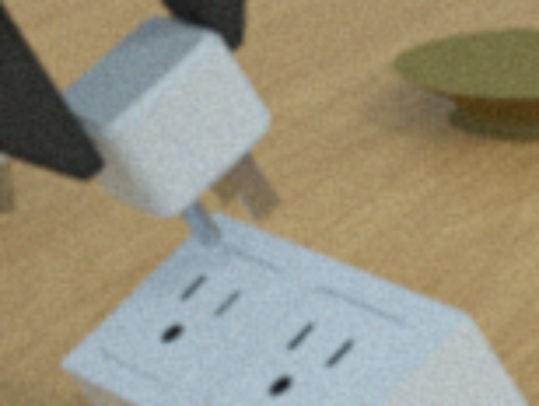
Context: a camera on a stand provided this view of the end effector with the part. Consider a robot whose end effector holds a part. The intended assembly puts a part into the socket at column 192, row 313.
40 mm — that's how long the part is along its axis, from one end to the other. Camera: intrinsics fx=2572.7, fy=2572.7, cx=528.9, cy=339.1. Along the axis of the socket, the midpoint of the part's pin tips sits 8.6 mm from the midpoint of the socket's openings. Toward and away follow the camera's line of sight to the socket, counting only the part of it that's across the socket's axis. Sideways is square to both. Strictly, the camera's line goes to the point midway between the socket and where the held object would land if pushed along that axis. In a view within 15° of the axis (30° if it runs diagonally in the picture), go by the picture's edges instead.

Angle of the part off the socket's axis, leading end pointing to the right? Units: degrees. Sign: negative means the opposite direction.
-0.9
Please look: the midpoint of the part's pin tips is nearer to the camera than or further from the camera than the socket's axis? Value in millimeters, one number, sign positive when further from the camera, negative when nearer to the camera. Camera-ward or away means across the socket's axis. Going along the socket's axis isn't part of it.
5.1
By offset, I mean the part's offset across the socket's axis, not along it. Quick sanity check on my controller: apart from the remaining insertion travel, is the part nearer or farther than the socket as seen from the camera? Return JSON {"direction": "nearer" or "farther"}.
{"direction": "farther"}
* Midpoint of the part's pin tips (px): (234, 221)
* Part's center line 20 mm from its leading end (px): (183, 147)
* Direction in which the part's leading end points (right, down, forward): [0.42, 0.69, 0.60]
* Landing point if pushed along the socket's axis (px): (255, 251)
